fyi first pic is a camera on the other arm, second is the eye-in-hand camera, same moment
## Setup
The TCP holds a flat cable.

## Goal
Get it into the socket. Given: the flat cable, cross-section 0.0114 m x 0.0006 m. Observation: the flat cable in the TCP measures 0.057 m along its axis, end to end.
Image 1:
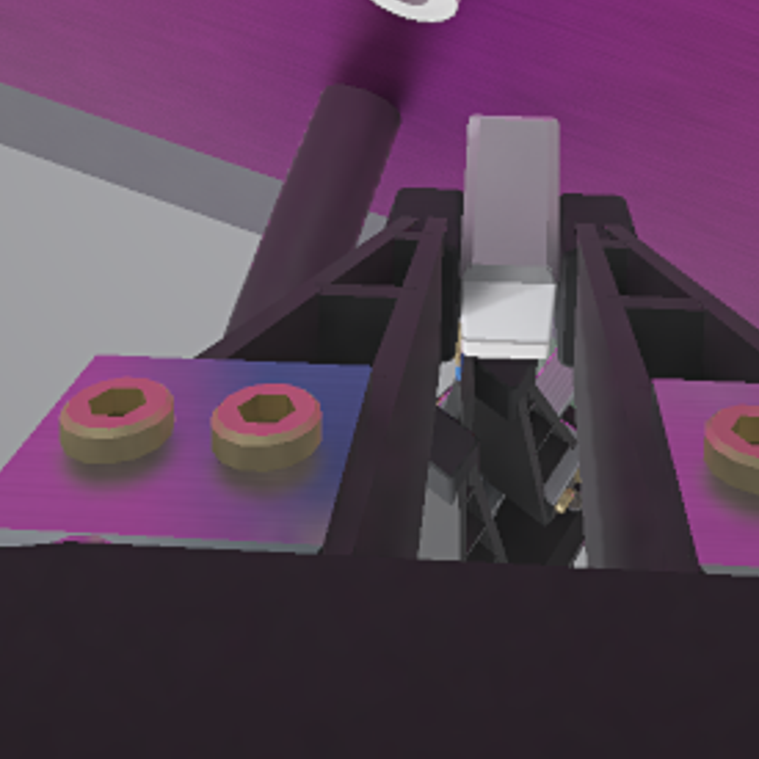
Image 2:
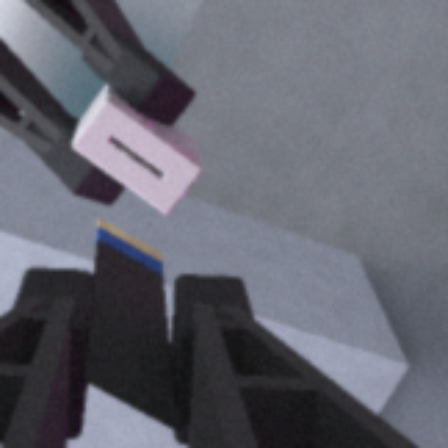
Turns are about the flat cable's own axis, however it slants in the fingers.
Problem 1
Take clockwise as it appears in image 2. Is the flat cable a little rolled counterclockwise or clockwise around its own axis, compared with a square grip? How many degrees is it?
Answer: Clockwise, 28°
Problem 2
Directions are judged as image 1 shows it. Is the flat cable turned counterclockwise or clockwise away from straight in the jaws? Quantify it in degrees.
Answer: Counterclockwise, 28°
